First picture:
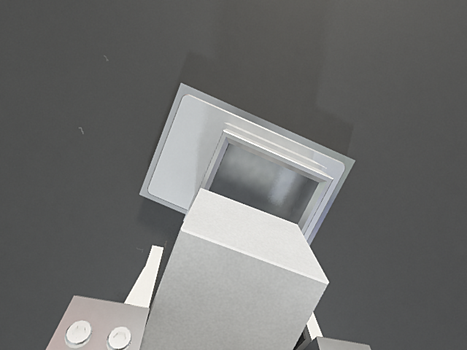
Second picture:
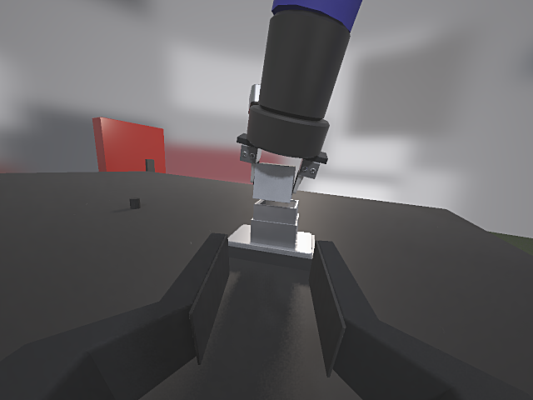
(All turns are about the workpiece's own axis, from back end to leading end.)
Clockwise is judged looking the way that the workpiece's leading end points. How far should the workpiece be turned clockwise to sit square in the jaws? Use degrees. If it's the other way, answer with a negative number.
-4
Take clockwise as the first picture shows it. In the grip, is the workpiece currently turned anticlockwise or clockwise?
clockwise
